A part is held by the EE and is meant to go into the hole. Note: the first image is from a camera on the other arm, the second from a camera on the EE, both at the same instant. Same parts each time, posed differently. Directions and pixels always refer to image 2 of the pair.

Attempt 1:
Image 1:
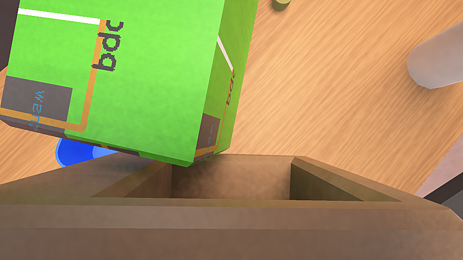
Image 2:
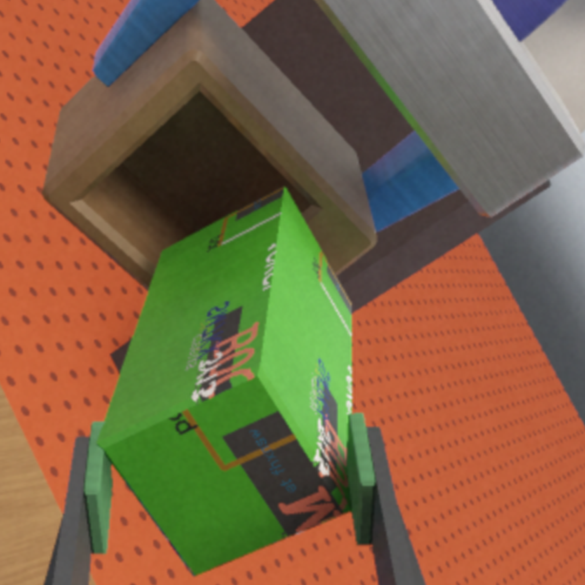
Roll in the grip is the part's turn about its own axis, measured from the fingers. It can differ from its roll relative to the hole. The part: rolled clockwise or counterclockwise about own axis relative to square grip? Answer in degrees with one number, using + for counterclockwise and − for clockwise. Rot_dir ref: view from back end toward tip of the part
29
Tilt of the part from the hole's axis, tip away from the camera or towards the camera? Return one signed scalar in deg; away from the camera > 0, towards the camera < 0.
7
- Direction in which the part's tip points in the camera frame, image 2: [0.09, -0.53, 0.84]
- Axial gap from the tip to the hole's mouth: 4.7 mm

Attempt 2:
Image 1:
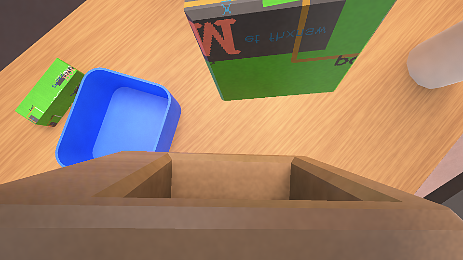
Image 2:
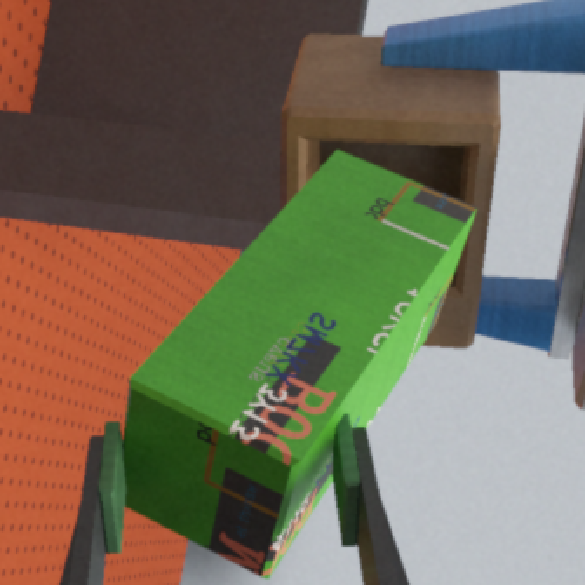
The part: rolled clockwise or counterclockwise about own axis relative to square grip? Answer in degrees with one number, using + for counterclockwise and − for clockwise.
-11
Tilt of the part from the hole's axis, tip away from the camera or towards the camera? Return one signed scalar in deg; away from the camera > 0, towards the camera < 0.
-3
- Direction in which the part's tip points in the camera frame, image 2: [0.47, -0.61, 0.64]
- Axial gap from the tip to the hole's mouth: 20.8 mm

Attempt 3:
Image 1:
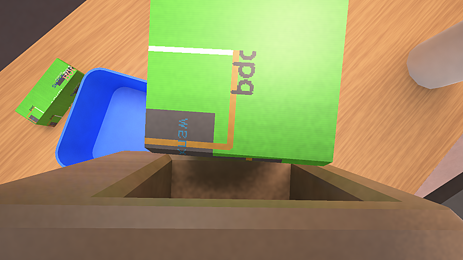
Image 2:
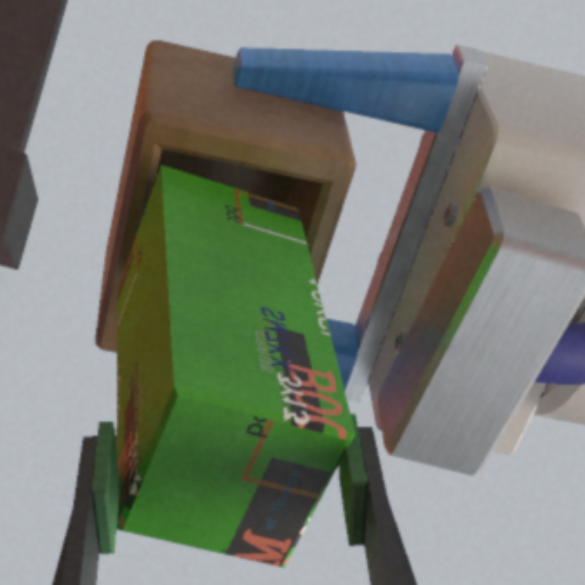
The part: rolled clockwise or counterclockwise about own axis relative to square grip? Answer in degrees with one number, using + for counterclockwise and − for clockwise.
-22
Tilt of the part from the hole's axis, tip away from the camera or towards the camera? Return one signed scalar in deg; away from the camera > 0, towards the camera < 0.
1
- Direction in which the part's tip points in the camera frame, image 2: [-0.06, -0.61, 0.79]
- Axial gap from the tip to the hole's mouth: 3.8 mm

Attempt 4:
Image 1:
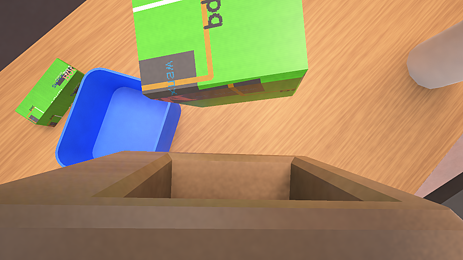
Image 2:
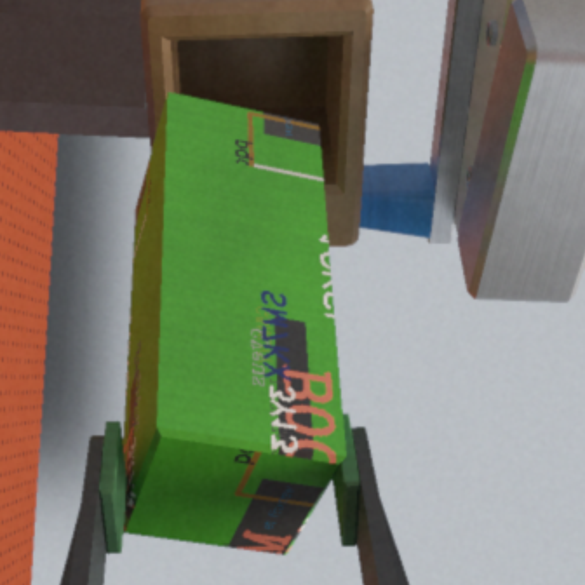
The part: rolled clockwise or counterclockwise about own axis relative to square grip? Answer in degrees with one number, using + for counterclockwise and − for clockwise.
-16
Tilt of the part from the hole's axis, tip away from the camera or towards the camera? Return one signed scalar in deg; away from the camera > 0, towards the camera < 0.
-8
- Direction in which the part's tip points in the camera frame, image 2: [0.00, -0.81, 0.59]
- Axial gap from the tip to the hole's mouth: 15.4 mm

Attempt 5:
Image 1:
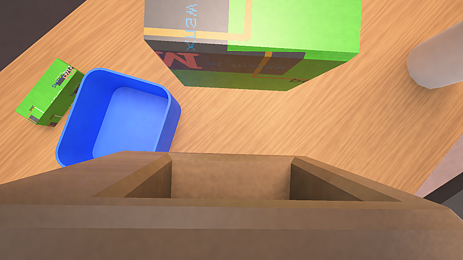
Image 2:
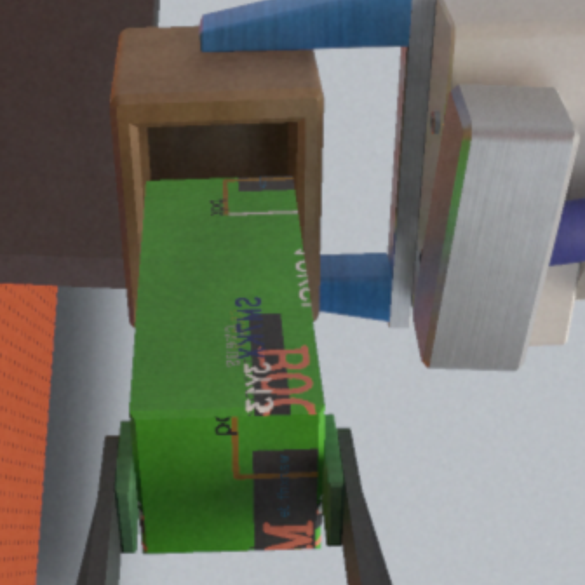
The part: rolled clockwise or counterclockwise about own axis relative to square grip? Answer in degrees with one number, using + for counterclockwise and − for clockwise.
0
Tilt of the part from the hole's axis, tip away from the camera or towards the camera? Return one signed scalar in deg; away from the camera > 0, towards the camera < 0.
0
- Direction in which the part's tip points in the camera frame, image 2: [-0.01, -0.62, 0.78]
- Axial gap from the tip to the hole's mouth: 18.6 mm
